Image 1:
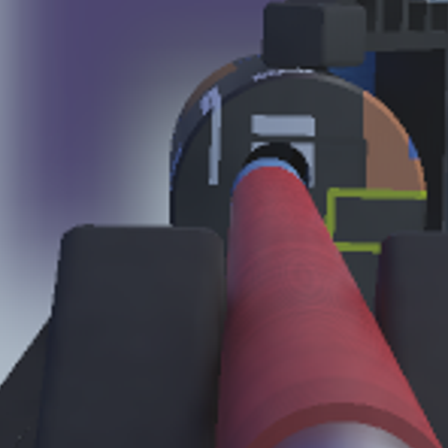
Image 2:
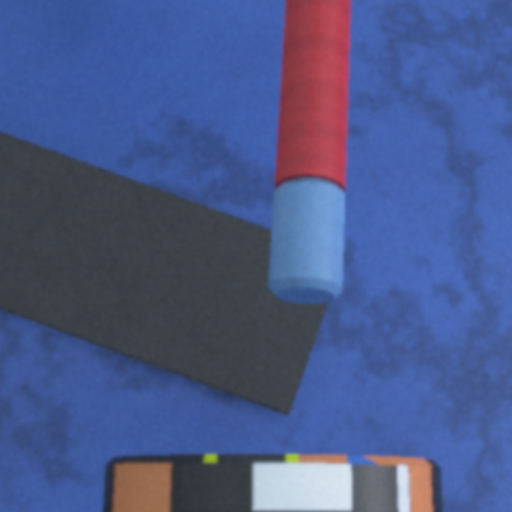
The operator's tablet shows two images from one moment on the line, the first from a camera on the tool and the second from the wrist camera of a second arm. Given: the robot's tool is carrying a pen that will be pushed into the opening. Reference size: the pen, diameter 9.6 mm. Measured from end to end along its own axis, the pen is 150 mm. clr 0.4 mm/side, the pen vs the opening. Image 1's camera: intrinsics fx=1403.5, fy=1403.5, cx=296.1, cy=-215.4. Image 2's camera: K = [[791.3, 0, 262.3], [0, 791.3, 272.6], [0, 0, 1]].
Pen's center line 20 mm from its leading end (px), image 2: [311, 155]
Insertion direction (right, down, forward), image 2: [-0.01, 0.97, -0.26]
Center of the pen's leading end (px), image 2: [304, 295]
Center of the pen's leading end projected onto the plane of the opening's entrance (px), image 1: [258, 174]
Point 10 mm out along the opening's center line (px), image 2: [302, 377]
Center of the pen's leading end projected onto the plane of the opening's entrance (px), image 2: [305, 461]
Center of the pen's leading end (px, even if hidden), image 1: [267, 195]
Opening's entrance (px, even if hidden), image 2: [303, 460]
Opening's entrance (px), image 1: [275, 178]
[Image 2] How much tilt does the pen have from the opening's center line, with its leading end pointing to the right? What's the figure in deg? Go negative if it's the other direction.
-2.8
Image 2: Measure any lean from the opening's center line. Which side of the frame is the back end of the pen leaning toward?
Right
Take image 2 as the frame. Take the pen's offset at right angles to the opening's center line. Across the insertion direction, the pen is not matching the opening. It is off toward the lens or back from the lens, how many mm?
Back from the lens, 2.6 mm.
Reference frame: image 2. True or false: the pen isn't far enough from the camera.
False
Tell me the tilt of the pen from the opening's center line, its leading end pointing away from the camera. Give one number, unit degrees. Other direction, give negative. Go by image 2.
-2.9
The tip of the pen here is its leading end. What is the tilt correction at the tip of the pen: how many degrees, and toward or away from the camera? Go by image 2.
2.9° away from the camera
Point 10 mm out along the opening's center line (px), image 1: [281, 187]
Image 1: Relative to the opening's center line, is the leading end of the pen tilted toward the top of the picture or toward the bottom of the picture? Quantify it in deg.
3.0° down
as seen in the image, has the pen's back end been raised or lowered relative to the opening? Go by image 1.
it's been raised.
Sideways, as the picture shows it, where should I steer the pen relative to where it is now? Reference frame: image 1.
Further right
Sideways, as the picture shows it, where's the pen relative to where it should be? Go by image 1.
Too far left
